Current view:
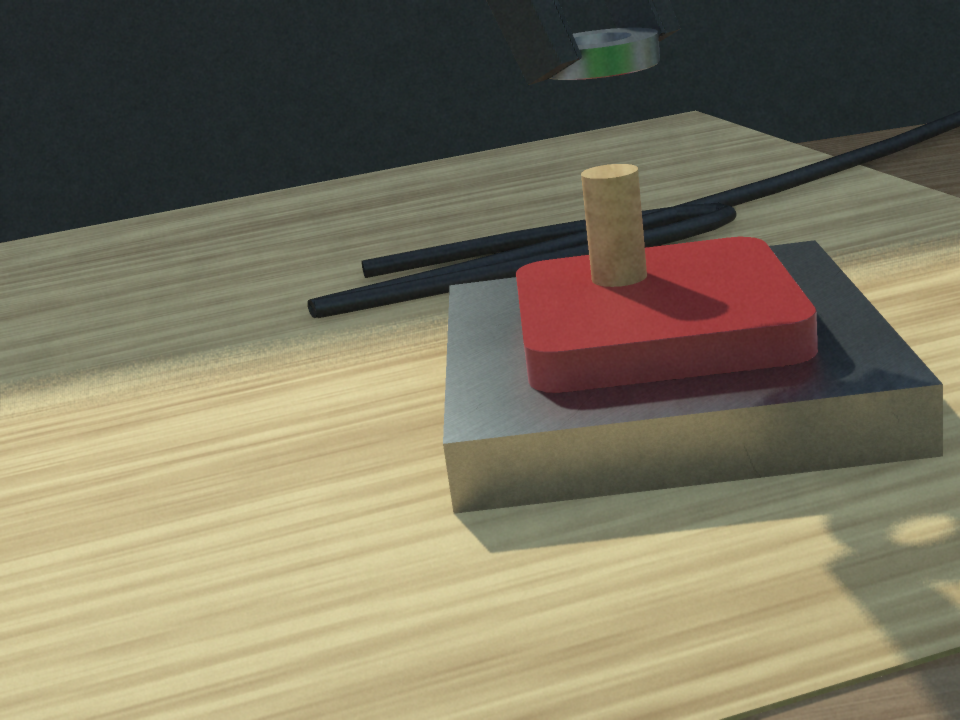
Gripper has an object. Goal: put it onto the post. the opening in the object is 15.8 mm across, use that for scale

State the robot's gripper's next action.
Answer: It's lined up and straight, so slide it straight on.
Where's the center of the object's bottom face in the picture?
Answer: (599, 67)
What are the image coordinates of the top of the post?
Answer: (609, 171)
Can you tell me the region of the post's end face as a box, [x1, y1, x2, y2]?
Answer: [581, 163, 638, 178]
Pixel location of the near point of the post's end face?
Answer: (610, 178)
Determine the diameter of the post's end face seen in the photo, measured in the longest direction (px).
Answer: 57 px
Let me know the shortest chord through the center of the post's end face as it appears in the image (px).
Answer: 13 px
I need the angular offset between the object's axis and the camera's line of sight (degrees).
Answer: 81°
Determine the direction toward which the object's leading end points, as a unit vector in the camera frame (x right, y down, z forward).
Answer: [0.13, 0.92, 0.36]
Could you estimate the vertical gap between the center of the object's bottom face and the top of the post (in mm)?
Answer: 24.6 mm
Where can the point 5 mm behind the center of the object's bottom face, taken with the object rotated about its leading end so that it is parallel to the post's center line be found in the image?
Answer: (597, 45)
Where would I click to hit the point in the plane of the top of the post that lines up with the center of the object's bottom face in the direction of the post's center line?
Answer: (609, 171)
